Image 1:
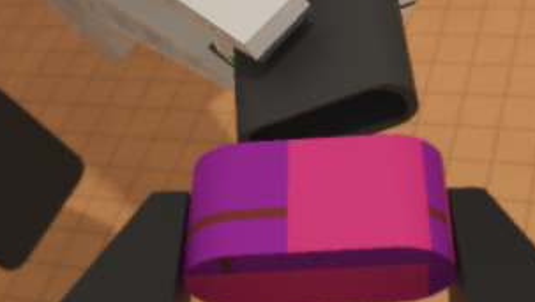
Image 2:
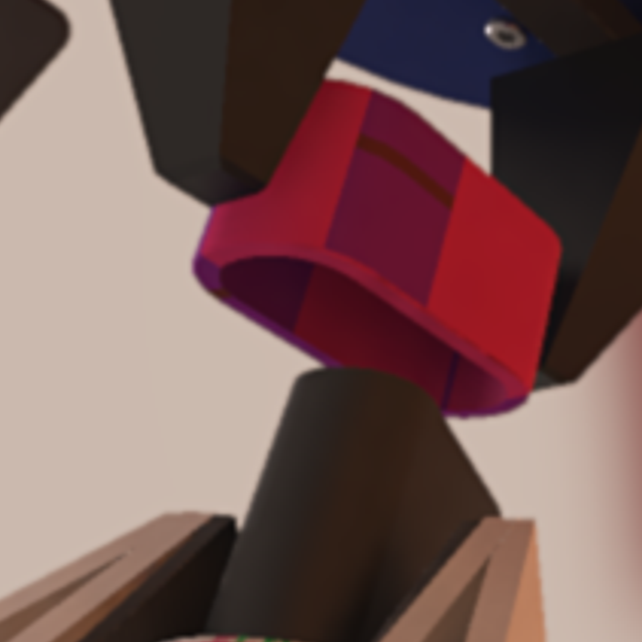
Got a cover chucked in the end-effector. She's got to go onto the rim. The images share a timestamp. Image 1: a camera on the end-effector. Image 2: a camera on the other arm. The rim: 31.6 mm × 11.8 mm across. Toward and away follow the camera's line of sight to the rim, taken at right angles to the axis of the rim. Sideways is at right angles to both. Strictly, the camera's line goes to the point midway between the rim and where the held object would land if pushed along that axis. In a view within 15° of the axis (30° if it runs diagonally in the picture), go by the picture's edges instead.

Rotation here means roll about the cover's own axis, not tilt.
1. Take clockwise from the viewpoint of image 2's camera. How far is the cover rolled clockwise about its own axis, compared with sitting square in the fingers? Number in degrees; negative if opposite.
4.7

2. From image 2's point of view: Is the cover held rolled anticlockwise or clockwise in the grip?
clockwise

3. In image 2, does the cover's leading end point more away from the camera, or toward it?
toward

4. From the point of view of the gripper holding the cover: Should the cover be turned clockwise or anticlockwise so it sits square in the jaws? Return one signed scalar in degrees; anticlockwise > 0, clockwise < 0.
-4.7
